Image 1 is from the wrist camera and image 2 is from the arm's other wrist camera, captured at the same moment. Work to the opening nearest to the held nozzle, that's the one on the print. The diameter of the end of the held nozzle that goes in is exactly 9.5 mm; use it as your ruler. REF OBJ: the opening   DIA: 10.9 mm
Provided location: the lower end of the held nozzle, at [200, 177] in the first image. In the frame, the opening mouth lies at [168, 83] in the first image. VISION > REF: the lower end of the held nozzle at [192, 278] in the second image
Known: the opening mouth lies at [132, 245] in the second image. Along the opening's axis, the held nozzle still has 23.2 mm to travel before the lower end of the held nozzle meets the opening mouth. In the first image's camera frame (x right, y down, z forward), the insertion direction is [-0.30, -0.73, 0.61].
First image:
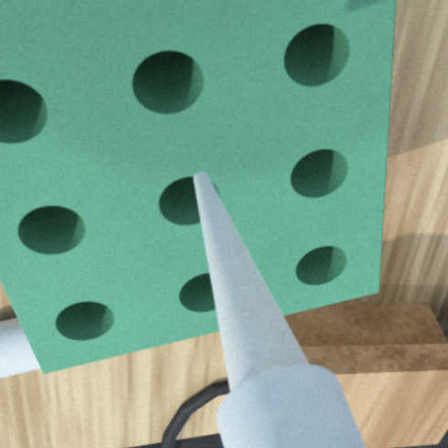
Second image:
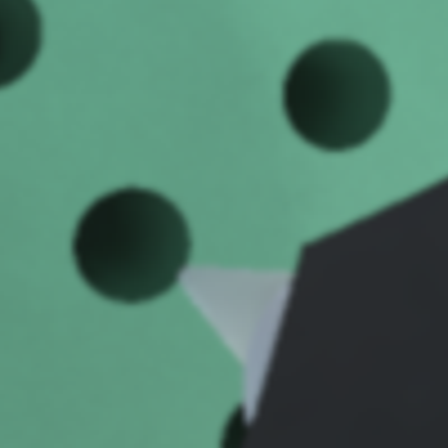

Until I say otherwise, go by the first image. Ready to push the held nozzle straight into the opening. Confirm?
Yes. It's lined up and straight, so push it straight in.
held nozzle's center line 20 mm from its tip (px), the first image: [236, 279]
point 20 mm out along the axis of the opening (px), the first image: [195, 162]
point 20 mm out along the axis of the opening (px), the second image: [182, 273]
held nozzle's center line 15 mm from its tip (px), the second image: [245, 306]
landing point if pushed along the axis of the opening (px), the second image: [132, 244]
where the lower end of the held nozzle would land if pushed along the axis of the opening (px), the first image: [168, 83]
